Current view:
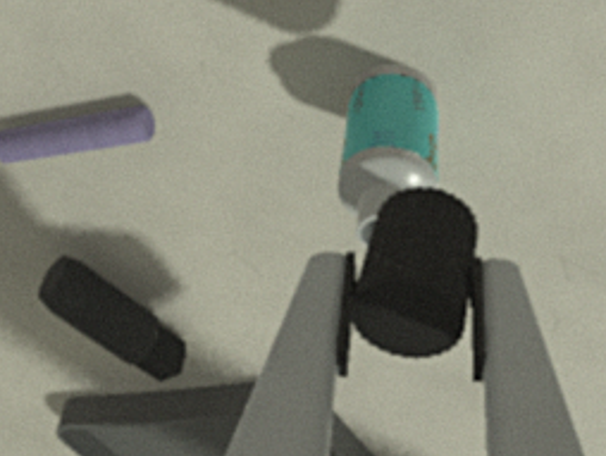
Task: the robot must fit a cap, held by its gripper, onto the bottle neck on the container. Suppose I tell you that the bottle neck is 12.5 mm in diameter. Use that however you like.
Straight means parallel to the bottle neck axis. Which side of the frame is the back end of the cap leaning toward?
Left

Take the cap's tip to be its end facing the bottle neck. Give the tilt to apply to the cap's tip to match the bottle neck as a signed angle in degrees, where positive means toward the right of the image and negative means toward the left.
-7.5°

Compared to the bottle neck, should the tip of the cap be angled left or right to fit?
Left.

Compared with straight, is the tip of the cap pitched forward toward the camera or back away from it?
The tip is pitched back away from the camera.

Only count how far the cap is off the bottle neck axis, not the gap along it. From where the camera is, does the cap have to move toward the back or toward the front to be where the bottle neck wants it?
back

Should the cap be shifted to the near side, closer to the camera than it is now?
No

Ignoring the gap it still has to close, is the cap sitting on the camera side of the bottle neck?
Yes

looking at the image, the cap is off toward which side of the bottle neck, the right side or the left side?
the right side

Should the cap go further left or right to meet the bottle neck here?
left

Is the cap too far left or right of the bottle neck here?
right
